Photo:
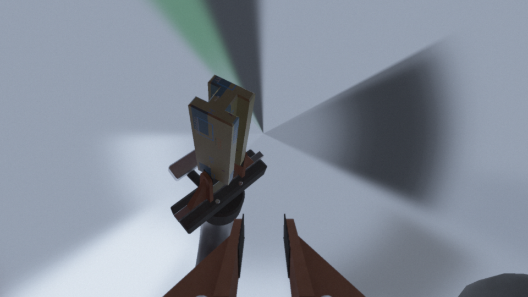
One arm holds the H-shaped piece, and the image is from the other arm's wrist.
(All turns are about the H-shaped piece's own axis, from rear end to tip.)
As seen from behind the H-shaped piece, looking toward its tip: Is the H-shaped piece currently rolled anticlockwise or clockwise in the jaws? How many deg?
Clockwise, 21 degrees

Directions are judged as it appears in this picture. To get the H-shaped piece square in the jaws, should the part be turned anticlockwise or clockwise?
Clockwise

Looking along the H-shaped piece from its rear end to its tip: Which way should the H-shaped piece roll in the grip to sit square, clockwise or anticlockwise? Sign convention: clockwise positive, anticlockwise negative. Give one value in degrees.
-21

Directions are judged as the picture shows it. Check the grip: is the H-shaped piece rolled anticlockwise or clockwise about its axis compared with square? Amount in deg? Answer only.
Anticlockwise, 21 degrees
